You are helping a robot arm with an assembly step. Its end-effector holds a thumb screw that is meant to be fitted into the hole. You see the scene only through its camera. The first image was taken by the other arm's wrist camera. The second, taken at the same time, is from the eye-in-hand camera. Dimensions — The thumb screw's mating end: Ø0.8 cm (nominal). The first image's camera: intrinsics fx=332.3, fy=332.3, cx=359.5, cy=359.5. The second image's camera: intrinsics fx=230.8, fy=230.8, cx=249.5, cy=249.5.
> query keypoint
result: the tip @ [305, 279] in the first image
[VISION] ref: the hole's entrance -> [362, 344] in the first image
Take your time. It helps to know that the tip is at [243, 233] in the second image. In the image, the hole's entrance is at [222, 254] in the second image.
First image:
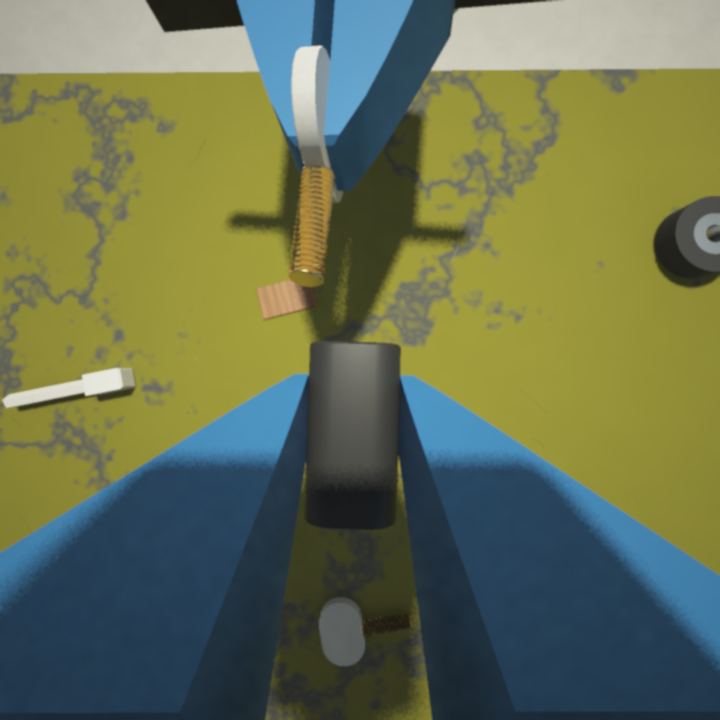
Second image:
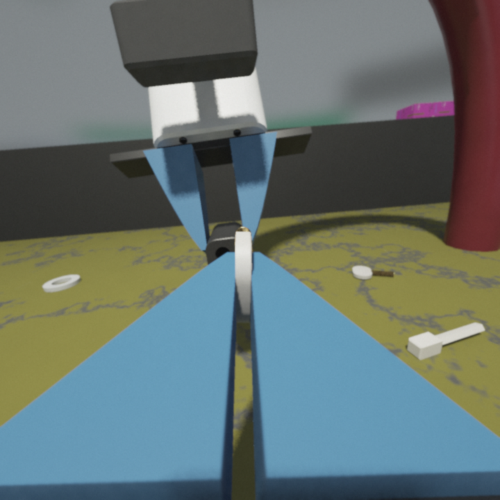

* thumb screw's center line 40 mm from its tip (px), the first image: [324, 128]
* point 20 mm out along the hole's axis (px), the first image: [365, 268]
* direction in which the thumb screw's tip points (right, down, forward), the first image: [-0.08, 0.98, -0.20]
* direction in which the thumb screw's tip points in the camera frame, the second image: [-0.03, -0.48, 0.88]
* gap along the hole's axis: 12.9 mm
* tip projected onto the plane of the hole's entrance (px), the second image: [242, 227]
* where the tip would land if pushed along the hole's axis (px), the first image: [303, 338]
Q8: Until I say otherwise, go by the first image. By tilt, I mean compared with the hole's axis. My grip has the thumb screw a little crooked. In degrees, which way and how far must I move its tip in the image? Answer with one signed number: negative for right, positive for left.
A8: -4°
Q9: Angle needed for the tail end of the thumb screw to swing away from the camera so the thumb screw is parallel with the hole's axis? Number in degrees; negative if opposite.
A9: -9
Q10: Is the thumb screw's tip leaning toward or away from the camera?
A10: It's leaning toward the camera.
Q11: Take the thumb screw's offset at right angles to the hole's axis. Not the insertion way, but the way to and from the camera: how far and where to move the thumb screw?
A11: 12.5 mm farther from the camera
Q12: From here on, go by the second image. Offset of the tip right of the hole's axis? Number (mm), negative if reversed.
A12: 10.3
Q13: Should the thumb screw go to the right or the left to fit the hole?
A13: It should go to the left.
